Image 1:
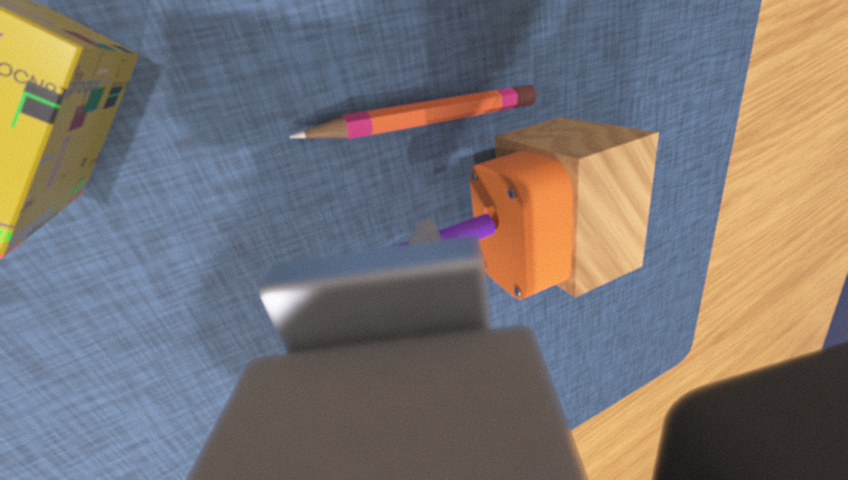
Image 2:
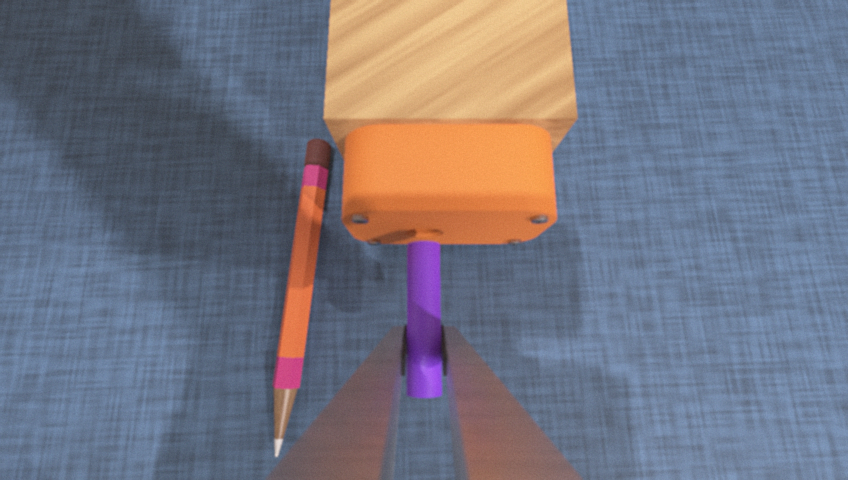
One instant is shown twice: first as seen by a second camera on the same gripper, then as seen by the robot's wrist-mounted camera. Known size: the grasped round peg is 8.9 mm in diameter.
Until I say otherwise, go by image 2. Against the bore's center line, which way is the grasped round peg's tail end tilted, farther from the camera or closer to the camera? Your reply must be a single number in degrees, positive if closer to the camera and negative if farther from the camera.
0
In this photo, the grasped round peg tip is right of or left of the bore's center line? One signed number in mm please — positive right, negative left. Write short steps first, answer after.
Leading end at [423, 244], bore at [424, 233]
Gap along the axis ≈ 4.4 mm
Pushed straight in, it lands at [423, 228]
Its miss has a component of 0.7 px left
Scale that way ≈ 3.55 px/mm
Offset = 0.7 / 3.55 = 0.2 mm
Answer: -0.2
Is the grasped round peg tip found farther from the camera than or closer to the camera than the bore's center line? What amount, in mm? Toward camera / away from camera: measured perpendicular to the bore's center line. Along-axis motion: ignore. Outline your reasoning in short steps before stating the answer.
Image 2: leading end at [423, 244], bore at [424, 233]
Image 1: leading end at [488, 223], bore at [491, 216]
Let g be the gap along the axis, d the offset away from image 2's camera, and s the offset to the right in image 2
s ≈ -0.2 mm
In image 2 it looks 3.1 mm out along the axis: 0.97 g + 0.23 d = 3.1
In image 1 it looks 2.4 mm across the axis (down is positive): -0.49 d + 0.87 s = 2.4
Solving: g = 4.4 mm, d = -5.3 mm
Answer: 5.3 mm closer
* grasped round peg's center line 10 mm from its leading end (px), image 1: [467, 232]
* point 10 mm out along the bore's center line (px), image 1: [470, 224]
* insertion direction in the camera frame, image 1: [0.90, -0.33, 0.29]
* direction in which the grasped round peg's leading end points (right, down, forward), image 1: [0.90, -0.33, 0.29]
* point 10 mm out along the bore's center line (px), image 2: [424, 267]
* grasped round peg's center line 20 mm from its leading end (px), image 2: [423, 319]
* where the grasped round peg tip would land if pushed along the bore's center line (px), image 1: [498, 220]
